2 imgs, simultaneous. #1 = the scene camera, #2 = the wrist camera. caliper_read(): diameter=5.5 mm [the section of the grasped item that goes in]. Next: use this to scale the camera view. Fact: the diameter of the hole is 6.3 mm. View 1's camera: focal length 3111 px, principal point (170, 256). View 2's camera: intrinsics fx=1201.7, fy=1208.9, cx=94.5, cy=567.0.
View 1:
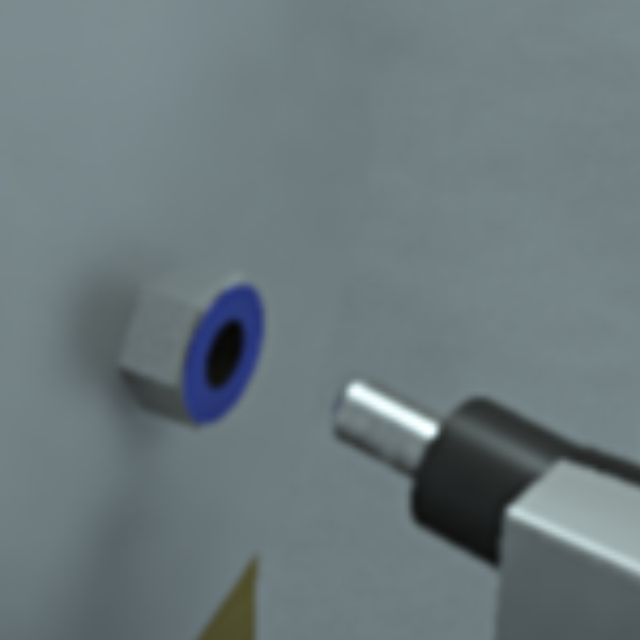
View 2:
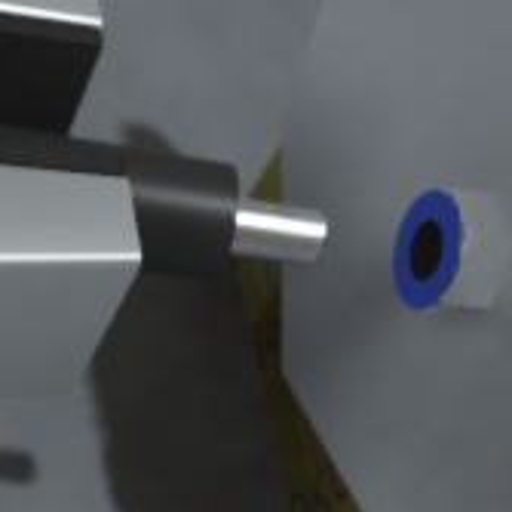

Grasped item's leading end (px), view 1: (346, 405)
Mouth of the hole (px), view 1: (224, 354)
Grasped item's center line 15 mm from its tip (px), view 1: (495, 484)
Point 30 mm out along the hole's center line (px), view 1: (543, 466)
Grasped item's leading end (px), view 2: (321, 239)
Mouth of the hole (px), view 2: (426, 250)
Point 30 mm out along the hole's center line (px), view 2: (163, 222)
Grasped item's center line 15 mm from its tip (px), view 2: (181, 217)
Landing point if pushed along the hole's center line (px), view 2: (422, 250)
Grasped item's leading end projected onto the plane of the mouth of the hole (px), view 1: (221, 361)
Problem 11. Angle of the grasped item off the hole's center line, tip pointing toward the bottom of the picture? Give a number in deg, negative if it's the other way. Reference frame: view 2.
2.7
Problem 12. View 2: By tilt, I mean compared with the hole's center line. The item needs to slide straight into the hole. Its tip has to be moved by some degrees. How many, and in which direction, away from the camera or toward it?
7.9 degrees, away from the camera.
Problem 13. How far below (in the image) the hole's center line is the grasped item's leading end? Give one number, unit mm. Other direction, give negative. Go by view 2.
0.0
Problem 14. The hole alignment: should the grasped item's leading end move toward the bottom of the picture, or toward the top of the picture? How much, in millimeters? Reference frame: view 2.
0.0 mm
